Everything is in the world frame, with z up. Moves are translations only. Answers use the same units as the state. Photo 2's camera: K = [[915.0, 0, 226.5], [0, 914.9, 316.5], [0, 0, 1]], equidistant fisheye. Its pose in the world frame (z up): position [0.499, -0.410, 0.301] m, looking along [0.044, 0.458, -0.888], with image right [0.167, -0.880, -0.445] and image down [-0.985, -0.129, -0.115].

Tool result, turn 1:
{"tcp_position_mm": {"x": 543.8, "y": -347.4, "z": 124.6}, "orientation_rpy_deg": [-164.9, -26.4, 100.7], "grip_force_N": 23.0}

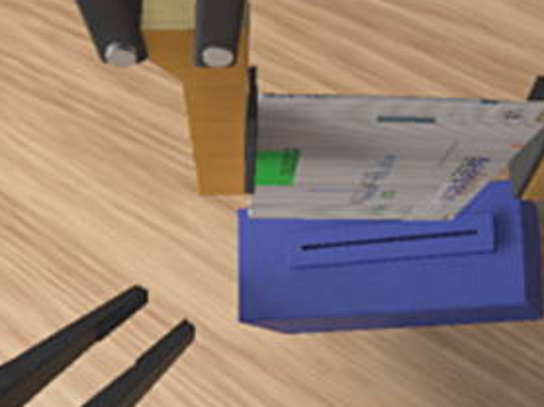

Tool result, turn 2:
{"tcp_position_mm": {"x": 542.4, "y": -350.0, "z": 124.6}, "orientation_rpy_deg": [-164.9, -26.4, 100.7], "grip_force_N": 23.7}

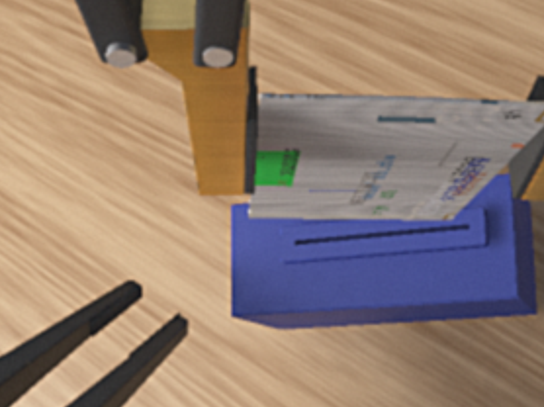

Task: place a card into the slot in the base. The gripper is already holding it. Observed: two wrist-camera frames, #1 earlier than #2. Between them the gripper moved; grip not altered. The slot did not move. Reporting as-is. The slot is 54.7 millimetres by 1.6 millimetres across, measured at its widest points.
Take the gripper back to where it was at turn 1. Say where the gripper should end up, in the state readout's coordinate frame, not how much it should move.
{"x": 543.8, "y": -347.4, "z": 124.6}
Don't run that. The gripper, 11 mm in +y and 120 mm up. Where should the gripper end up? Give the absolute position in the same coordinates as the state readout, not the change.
{"x": 542.4, "y": -339.0, "z": 244.6}
